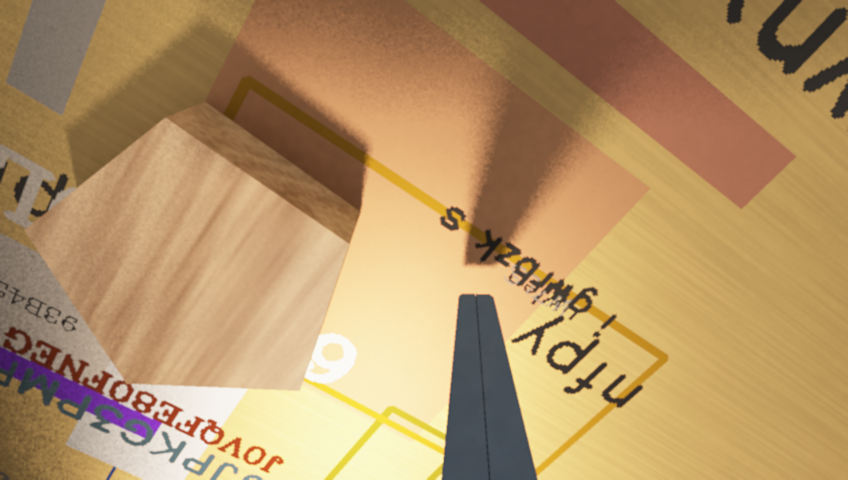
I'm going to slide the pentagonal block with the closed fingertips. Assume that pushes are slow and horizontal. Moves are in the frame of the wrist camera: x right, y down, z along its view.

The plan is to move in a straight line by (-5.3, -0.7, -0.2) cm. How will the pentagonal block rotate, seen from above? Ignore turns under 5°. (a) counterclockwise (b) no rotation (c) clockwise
b

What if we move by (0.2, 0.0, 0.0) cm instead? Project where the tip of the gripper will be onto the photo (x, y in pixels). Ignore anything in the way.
(484, 300)
